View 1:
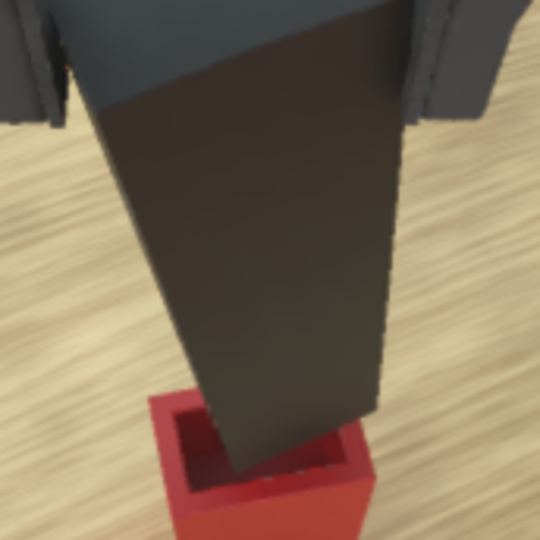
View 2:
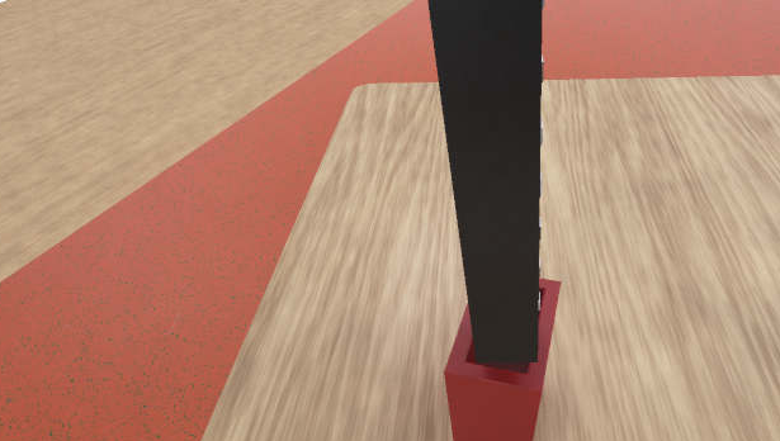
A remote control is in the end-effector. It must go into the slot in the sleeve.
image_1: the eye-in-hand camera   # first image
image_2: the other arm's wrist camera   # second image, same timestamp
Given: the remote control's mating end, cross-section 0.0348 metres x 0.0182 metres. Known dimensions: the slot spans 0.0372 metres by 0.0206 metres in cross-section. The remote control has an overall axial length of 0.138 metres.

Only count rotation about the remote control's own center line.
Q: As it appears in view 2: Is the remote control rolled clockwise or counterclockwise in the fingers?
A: Counterclockwise
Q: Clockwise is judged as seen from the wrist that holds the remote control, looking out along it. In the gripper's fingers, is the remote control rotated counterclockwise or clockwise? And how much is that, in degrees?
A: 23° counterclockwise
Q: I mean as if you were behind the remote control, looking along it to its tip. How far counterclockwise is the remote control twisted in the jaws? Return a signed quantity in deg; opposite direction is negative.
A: 23
